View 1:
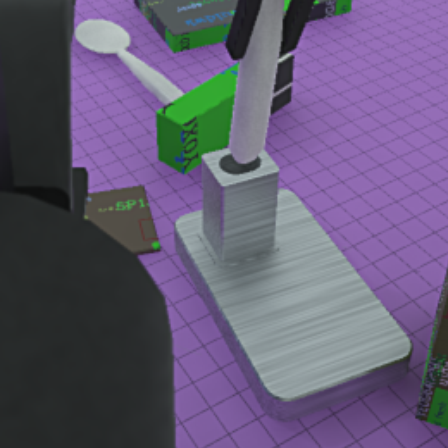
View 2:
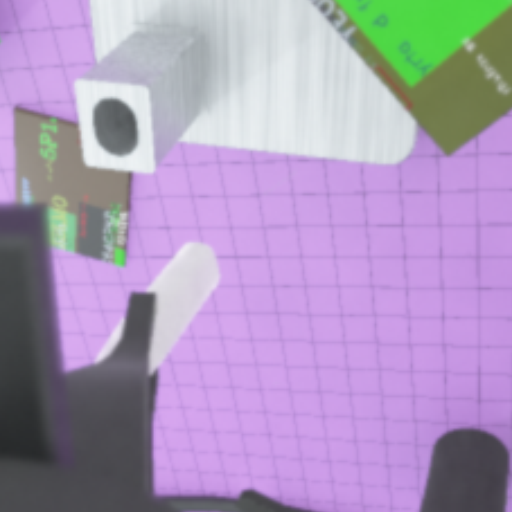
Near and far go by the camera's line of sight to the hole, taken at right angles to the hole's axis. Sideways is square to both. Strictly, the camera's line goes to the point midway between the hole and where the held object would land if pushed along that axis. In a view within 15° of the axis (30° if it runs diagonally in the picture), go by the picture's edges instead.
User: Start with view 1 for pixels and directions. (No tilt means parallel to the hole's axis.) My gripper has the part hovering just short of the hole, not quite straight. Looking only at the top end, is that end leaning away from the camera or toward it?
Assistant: Away from the camera.
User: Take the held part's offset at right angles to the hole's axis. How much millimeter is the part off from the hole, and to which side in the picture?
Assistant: 1.5 mm to the right
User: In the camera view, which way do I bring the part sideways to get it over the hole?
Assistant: To the left
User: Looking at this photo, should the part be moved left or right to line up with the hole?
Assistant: It should be moved left.
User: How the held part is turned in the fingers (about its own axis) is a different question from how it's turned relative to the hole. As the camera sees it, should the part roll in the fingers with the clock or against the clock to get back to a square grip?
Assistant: with the clock
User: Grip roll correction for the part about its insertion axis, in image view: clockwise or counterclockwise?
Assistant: clockwise
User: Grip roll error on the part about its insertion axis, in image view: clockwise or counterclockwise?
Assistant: counterclockwise
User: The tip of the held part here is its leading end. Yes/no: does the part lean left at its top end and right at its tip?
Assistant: no
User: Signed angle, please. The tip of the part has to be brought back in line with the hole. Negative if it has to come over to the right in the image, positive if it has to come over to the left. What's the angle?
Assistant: -5°
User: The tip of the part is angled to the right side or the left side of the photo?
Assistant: It is angled to the left side.
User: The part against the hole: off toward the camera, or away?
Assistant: toward the camera
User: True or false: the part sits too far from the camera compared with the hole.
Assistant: False
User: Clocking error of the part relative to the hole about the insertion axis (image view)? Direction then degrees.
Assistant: CCW 20 deg
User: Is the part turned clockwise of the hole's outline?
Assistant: No.
